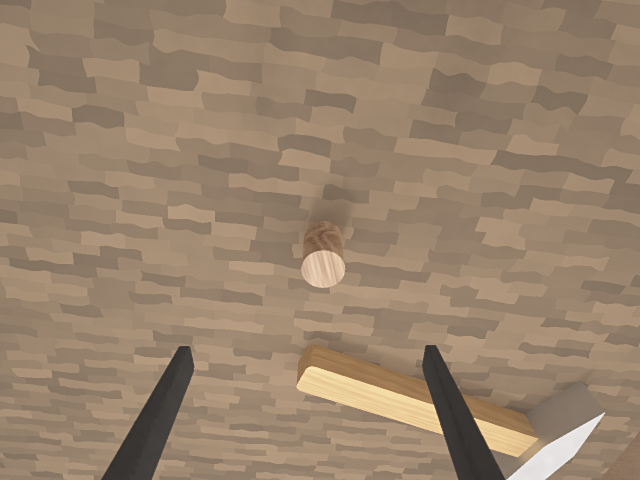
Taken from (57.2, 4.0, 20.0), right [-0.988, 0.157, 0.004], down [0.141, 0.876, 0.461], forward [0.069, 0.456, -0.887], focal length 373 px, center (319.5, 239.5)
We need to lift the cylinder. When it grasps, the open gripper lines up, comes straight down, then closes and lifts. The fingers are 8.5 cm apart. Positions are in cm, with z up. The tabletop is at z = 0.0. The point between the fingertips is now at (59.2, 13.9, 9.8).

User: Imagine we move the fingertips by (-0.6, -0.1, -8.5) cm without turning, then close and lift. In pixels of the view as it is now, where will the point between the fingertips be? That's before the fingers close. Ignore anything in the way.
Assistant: (321, 243)

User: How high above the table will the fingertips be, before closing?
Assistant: 1.3 cm

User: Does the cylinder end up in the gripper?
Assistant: Yes.

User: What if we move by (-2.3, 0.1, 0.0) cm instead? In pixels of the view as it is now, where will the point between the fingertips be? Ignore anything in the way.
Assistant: (371, 351)

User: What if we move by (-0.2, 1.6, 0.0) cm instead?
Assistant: (319, 385)
